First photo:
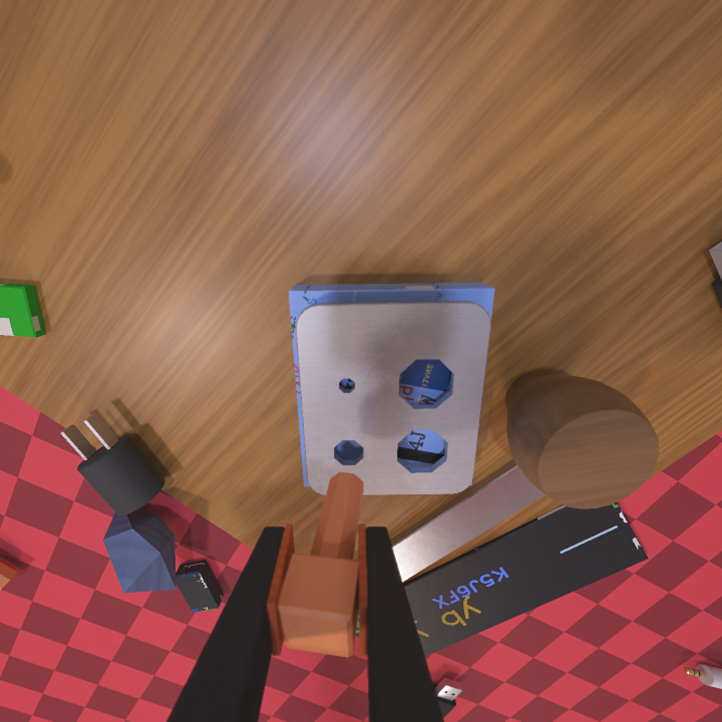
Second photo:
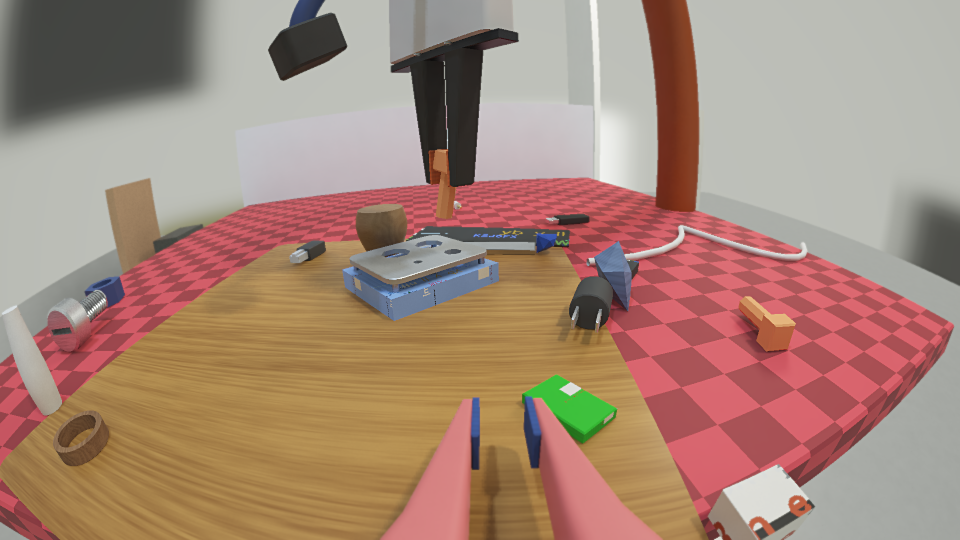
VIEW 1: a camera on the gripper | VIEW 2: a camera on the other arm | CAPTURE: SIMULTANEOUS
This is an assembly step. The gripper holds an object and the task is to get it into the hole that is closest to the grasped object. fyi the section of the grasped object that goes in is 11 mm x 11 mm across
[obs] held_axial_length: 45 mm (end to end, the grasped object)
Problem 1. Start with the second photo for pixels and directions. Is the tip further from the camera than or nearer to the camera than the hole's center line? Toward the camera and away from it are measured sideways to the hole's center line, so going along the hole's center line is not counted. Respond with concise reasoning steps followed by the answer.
The second photo: tip at (444, 216), hole at (452, 251)
The first photo: tip at (346, 485), hole at (348, 453)
Let g be the gap along the axis, d the offset away from the second photo's camera, and s the offset to the right in the second photo
s ≈ -4.6 mm
In the second photo it looks 24.4 mm out along the axis: 0.96 g + 0.3 d = 24.4
In the first photo it looks -0.2 mm across the axis (right is positive): 0.83 d - 0.55 s = -0.2
Solving: g = 26.4 mm, d = -3.3 mm
Answer: nearer

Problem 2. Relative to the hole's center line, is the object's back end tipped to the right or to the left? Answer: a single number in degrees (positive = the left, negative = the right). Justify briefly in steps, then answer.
Tip at (444, 216)
20 mm back along its center line: (447, 188)
If it were straight, that would be at (442, 187)
The difference has a component of 5.4 px to the right
At about 1.49 px/mm, that's 5.4 / 1.49 = 3.6 mm
Its back end leans asin(3.6 / 20) = 10° that way, so its tip points to the left
Answer: -10

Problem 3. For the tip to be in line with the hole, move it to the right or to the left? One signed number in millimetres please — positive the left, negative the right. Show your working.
Tip at (444, 216), hole at (452, 251)
Gap along the axis ≈ 26.5 mm
Pushed straight in, it lands at (446, 253)
Its miss has a component of 6.5 px to the left
Scale that way ≈ 1.41 px/mm
Offset = 6.5 / 1.41 = 4.6 mm
Answer: -4.6
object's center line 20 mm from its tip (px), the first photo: (335, 538)
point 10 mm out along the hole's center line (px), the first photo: (348, 468)
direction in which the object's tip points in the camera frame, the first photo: [0.13, -0.46, 0.88]
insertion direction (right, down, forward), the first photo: [0.00, -0.35, 0.94]
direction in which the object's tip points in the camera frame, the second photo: [-0.15, 0.92, 0.36]
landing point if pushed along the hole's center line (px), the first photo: (348, 440)
